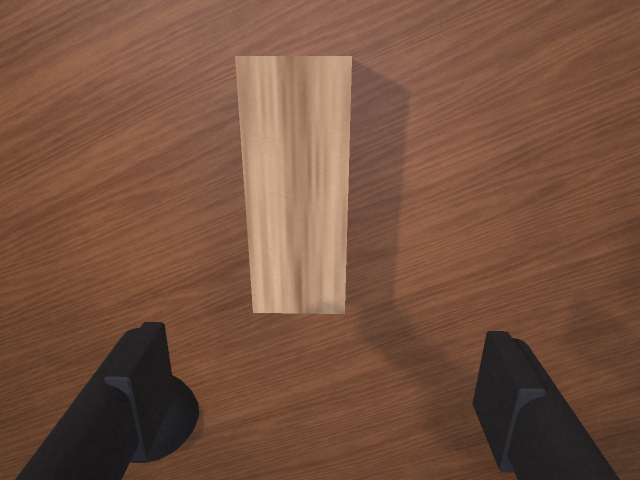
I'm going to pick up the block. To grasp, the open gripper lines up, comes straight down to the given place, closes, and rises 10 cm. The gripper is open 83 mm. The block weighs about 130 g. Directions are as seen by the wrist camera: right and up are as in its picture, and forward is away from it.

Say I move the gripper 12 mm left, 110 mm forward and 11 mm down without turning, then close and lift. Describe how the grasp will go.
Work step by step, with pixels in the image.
Open fingertips: (220, 323) and (378, 327)
Their height above the table: 27 mm
Way in: clear.
Between the pads: nothing. They close 10 mm to the side of it.
Answer: The fingers miss it, and close on air.
